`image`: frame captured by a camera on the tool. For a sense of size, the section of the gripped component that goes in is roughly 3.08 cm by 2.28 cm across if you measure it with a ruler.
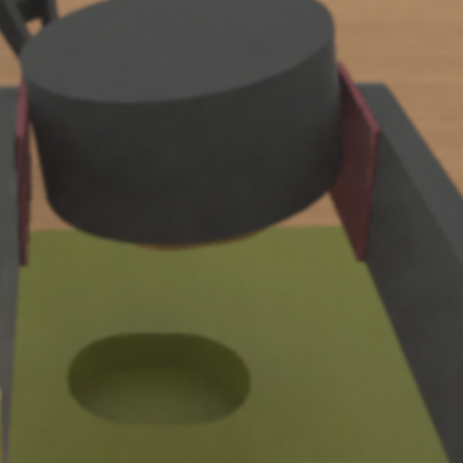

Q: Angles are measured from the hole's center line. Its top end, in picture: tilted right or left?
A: left

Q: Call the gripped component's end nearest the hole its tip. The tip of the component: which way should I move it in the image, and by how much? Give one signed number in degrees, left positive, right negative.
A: 8.3°

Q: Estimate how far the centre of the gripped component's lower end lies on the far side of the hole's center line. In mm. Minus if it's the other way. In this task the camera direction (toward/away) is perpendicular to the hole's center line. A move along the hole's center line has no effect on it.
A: 7.7

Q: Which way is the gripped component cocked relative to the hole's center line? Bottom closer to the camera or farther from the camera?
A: farther

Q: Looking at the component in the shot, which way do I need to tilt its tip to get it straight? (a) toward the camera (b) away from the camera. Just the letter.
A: a

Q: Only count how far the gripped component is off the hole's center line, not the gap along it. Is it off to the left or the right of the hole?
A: right

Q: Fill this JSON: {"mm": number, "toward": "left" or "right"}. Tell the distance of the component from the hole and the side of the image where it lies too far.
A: {"mm": 5.6, "toward": "right"}

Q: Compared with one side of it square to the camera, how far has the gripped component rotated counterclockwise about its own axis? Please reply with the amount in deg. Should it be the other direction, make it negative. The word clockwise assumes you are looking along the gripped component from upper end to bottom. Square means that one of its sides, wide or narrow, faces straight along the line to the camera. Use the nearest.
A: 2.2

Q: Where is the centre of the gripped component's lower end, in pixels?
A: x=196, y=210

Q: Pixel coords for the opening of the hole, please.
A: x=158, y=376

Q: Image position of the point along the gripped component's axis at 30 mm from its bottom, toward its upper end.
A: x=176, y=56

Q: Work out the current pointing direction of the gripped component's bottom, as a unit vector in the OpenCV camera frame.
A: [0.15, 0.89, 0.43]

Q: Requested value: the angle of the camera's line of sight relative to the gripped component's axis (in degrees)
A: 56.1°

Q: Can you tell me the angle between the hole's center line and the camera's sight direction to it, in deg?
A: 50.5°

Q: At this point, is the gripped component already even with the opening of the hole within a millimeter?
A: no

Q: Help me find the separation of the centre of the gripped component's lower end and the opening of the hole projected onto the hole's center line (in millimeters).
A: 30.1 mm

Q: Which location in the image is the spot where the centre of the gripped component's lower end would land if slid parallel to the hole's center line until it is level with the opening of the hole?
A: x=190, y=350

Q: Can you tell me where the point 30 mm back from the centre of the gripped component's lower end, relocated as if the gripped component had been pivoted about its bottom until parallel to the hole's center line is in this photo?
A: x=203, y=52
